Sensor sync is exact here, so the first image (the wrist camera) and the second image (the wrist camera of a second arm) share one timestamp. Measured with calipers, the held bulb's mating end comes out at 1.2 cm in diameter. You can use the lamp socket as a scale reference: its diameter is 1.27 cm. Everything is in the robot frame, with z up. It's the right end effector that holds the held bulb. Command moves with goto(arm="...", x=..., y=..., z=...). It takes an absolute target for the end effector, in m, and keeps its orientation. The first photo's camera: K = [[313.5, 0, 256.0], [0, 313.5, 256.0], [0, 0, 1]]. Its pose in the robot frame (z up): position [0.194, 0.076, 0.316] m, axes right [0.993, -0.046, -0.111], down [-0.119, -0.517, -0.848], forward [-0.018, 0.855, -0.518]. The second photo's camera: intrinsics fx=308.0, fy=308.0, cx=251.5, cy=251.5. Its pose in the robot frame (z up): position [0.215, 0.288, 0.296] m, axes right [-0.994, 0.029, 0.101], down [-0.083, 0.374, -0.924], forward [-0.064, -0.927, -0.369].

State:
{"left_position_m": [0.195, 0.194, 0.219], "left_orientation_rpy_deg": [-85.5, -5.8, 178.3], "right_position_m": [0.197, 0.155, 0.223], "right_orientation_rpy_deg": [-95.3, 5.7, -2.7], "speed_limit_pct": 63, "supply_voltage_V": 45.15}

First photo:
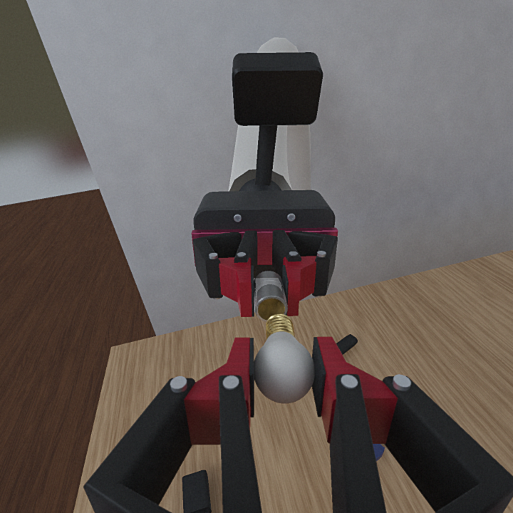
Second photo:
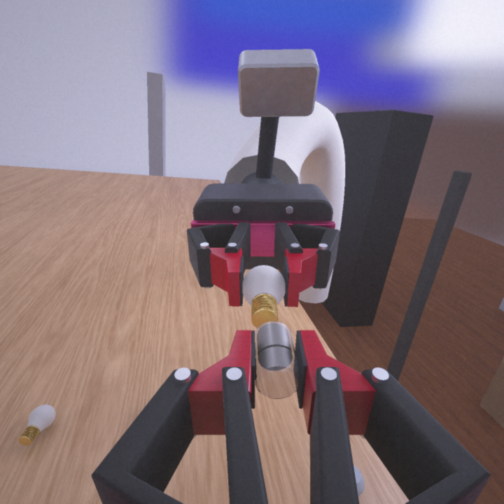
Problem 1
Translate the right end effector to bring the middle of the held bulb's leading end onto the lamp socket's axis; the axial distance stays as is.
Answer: goto(arm="right", x=0.194, y=0.155, z=0.224)

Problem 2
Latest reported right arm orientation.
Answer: [-95.3, 5.7, -2.7]
